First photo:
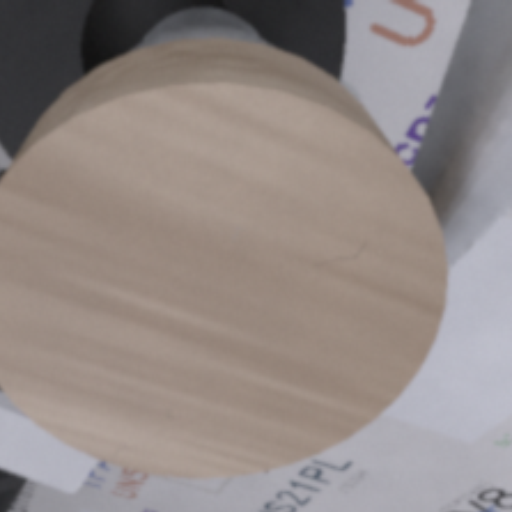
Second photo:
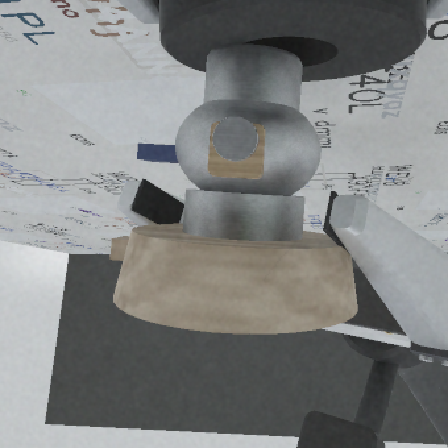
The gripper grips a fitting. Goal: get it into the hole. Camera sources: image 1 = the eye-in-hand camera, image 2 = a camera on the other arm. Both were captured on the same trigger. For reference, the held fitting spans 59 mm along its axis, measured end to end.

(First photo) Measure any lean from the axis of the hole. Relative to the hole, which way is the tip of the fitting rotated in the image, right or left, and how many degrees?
Left, 4.6 degrees
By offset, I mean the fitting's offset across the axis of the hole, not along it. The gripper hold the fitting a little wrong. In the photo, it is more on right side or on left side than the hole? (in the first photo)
Right side
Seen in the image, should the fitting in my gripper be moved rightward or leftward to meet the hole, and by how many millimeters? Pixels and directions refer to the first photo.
Leftward, 7.3 mm
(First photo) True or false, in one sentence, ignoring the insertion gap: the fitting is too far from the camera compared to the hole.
True, it is too far from the camera.
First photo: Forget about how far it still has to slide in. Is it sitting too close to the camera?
No
